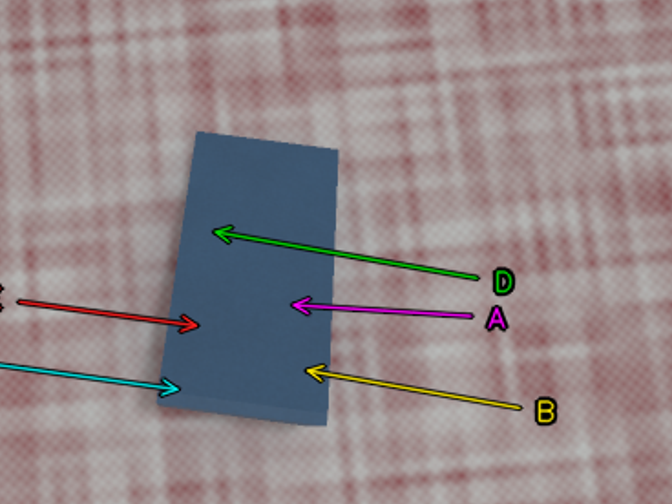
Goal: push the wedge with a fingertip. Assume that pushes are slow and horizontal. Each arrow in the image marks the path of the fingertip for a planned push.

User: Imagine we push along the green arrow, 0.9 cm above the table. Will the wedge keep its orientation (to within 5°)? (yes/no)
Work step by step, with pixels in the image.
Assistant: The push goes from (477, 278) to (215, 232).
In the image, it goes mostly left.
The center of mass is at (248, 308).
The push's line passes above the center of mass.
Pushing left, above the center of mass, turns it counterclockwise.
Answer: no
